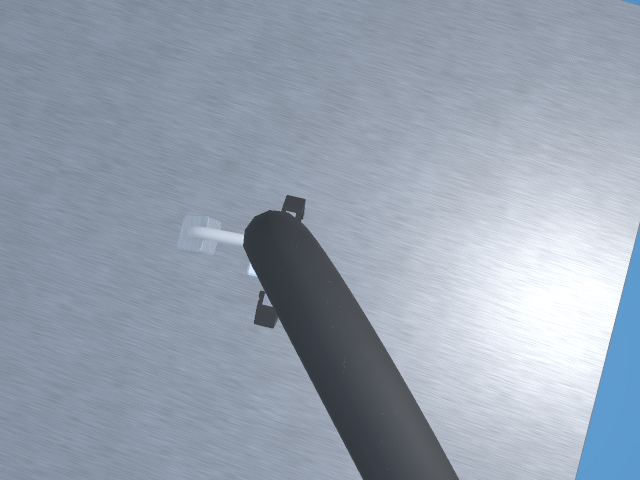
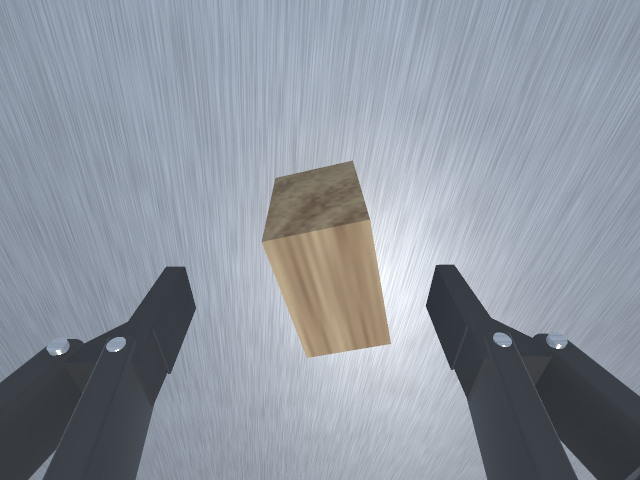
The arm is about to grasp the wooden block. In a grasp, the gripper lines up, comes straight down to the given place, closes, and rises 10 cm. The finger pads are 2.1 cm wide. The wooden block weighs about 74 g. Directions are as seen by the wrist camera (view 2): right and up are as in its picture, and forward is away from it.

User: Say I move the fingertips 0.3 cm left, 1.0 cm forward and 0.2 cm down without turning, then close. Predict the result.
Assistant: It's held firmly, and lifts cleanly.

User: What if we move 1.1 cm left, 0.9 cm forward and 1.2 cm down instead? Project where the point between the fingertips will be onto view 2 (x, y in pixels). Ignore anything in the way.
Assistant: (284, 315)

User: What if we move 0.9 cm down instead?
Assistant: (311, 309)
